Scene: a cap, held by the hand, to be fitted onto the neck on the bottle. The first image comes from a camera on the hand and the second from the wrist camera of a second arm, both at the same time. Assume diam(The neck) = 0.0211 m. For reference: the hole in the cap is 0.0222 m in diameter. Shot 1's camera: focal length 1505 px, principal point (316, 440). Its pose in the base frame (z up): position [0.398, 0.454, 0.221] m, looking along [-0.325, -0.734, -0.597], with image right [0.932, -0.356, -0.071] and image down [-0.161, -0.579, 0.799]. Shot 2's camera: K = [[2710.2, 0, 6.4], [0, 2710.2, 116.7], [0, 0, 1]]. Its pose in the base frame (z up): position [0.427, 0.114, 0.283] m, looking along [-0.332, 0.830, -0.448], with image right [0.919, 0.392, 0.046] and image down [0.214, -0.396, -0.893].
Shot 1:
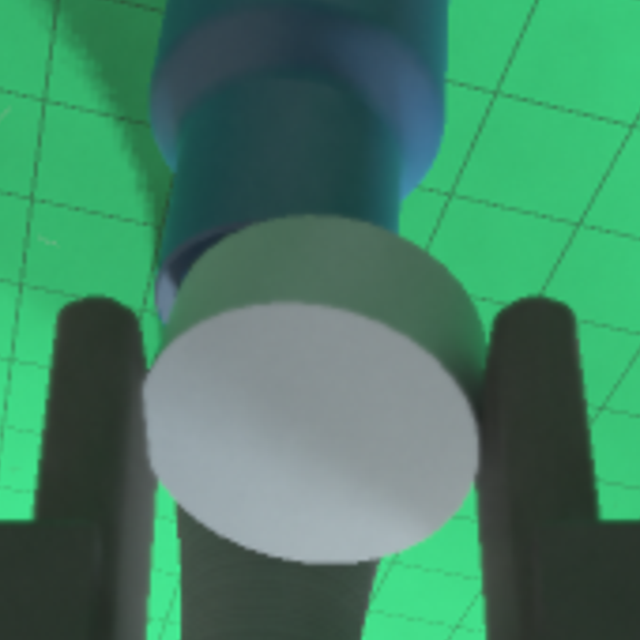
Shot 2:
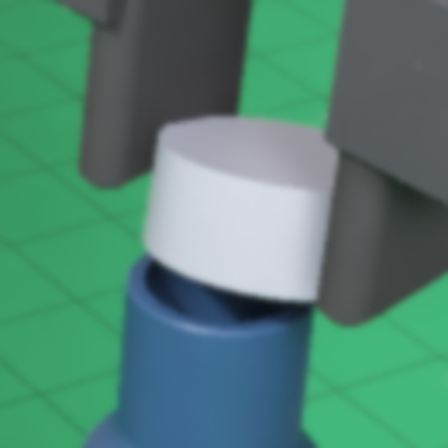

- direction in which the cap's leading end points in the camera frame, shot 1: [0.14, -0.65, 0.74]
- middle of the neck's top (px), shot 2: (221, 283)
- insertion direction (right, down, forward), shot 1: [0.07, -0.80, 0.60]
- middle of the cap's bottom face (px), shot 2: (266, 259)
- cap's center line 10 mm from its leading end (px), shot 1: (310, 425)
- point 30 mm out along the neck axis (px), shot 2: (244, 36)
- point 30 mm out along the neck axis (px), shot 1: (238, 607)
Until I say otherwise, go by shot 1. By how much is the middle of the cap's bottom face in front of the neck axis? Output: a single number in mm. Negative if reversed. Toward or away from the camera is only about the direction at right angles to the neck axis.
1.3
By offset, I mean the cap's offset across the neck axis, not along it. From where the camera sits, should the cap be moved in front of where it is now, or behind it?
behind
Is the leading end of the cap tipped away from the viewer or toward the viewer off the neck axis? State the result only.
away
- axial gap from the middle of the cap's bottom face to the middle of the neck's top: 4.9 mm
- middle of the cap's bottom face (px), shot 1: (327, 349)
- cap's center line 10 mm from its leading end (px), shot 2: (280, 171)
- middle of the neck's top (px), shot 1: (273, 310)
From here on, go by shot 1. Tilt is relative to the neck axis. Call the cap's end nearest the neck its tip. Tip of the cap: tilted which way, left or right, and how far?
5° to the right
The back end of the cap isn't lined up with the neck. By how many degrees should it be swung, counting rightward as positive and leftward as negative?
+5°
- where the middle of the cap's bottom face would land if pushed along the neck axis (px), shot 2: (262, 297)
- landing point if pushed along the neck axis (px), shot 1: (331, 306)
